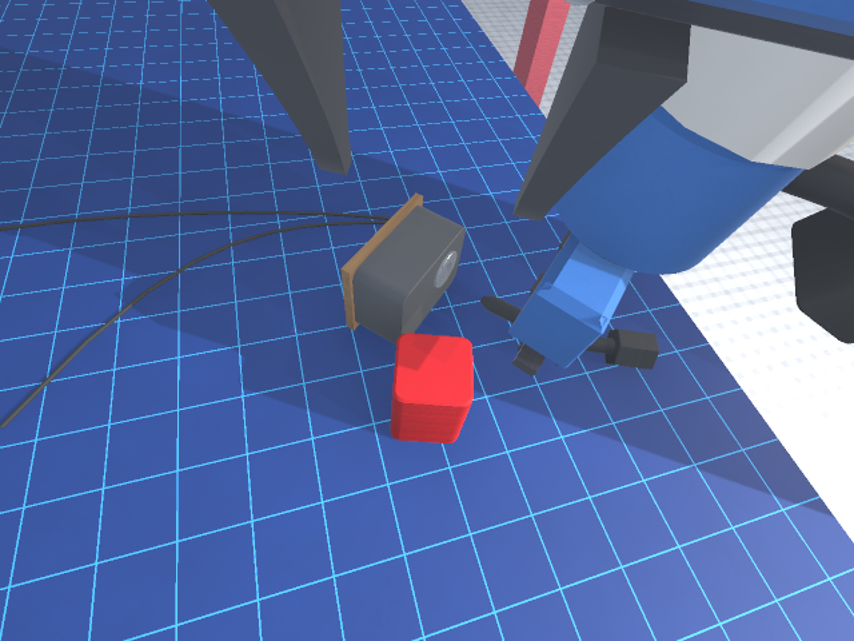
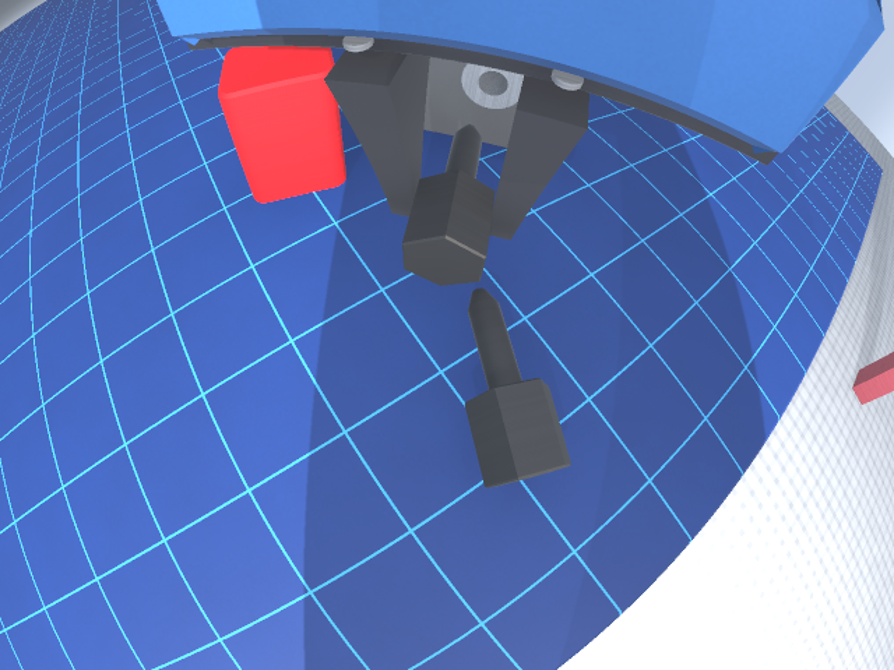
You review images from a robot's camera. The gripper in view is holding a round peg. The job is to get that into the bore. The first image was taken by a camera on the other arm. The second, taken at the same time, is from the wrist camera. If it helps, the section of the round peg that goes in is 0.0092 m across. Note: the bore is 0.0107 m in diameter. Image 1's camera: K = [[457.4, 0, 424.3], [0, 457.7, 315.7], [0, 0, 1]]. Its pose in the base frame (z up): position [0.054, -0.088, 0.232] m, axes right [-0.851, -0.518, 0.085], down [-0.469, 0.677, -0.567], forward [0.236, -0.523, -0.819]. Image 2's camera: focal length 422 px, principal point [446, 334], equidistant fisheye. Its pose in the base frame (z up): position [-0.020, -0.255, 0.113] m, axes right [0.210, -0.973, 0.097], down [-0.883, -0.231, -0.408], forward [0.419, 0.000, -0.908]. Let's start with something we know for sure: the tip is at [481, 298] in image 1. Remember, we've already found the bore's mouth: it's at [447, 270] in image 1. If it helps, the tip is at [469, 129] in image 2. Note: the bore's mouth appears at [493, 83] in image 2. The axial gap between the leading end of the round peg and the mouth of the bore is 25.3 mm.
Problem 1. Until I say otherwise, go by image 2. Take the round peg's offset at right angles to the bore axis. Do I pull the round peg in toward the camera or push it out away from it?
Pull it in toward the camera, 5 mm.
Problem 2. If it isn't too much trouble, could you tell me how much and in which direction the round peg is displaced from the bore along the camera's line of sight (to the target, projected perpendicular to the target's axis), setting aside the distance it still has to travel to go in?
5 mm away from the camera
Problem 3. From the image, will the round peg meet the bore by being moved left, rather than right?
No
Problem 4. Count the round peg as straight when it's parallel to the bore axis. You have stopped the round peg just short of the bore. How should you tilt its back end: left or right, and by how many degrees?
Left, 3°
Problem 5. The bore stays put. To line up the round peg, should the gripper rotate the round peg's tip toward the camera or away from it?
Rotate the tip 2° away from the camera.
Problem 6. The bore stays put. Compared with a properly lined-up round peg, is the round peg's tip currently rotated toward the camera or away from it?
The tip is rotated 2° toward the camera.
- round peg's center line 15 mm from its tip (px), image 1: [505, 310]
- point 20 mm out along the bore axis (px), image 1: [477, 285]
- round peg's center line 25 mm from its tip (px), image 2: [458, 182]
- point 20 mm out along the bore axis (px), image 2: [484, 112]
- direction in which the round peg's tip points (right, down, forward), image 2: [0.16, -0.91, 0.38]
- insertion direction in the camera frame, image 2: [0.21, -0.88, 0.42]
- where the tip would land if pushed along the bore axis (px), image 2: [481, 91]
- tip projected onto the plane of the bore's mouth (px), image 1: [443, 278]
